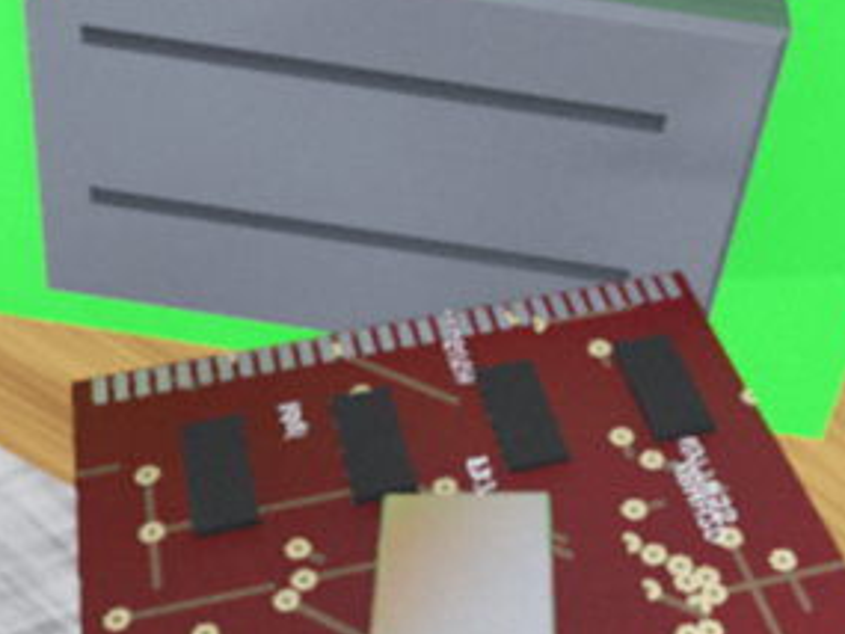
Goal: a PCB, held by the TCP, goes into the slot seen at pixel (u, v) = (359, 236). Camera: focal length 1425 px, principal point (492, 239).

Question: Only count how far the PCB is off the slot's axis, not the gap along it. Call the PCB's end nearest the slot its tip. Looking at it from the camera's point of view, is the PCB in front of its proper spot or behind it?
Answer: front
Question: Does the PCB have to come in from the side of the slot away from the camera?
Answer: No
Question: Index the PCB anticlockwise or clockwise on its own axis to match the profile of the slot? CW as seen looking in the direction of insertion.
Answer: clockwise
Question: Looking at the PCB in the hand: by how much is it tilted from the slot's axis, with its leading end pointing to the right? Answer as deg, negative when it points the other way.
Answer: -19
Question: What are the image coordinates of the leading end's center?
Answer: (388, 328)
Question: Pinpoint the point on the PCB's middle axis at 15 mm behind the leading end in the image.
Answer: (419, 431)
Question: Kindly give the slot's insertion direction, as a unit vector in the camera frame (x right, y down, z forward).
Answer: [0.09, -0.60, 0.80]
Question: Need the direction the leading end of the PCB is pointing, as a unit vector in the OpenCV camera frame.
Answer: [-0.25, -0.60, 0.76]
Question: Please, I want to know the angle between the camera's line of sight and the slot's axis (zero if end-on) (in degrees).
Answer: 38
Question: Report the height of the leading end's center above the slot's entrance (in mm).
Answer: 22.2
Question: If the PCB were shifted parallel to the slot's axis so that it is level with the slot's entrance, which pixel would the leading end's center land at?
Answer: (417, 202)
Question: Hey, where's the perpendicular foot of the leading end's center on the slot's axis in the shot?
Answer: (324, 363)
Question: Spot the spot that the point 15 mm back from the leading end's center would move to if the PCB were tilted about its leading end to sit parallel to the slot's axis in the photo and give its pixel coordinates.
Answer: (364, 432)
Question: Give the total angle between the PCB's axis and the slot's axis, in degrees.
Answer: 20
